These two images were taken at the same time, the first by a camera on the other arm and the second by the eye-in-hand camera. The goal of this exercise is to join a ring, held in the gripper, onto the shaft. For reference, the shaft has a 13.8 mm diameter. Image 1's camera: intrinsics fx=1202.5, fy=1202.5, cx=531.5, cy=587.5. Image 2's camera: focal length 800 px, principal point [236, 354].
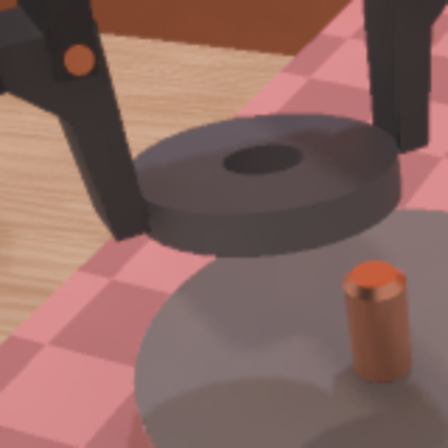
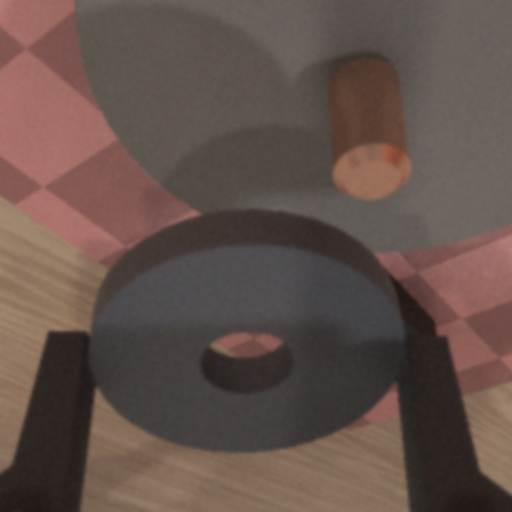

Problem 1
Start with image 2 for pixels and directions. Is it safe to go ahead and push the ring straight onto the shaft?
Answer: Not yet. Swing the ring's back end 3.7° to the left and 9.3° away from the viewer, pivoting on its leading end. Shift the ring 22.7 mm to the right and 3.3 mm toward the viewer. Then slide it straight on.
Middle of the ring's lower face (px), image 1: [270, 201]
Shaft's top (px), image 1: [373, 274]
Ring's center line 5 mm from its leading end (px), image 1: [266, 175]
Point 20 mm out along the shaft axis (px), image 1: [365, 190]
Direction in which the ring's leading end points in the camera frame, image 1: [0.03, 0.76, 0.64]
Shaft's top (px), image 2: [372, 180]
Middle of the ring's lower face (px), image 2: [245, 327]
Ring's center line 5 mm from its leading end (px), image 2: [246, 350]
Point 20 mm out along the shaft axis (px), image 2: [381, 271]
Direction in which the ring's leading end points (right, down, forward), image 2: [-0.03, -0.75, 0.66]
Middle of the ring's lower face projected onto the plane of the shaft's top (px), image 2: [247, 201]
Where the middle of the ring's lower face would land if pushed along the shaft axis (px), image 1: [290, 320]
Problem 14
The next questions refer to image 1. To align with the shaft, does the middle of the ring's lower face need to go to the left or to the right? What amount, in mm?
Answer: Right, 18.5 mm
